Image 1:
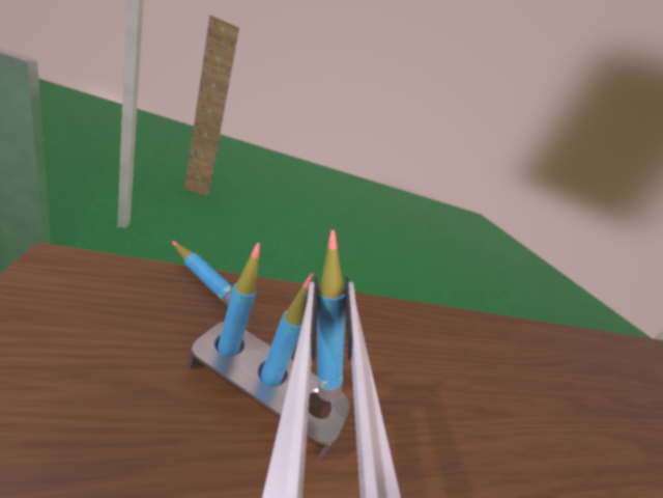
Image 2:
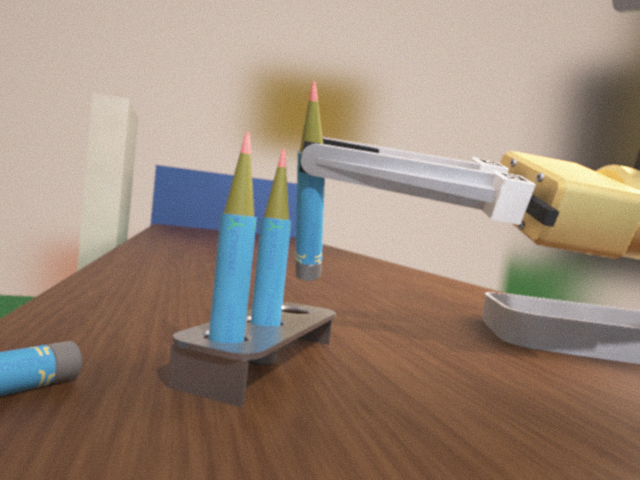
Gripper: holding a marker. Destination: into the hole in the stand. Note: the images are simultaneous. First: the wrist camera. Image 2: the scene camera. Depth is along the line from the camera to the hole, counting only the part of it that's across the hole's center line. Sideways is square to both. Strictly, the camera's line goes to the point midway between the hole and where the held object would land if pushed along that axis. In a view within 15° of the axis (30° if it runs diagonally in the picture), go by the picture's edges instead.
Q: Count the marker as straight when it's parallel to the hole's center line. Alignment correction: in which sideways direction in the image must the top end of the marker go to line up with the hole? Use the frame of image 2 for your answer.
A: Right

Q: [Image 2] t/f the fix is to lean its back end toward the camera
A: false

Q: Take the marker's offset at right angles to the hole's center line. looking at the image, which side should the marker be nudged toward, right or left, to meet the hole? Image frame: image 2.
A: left
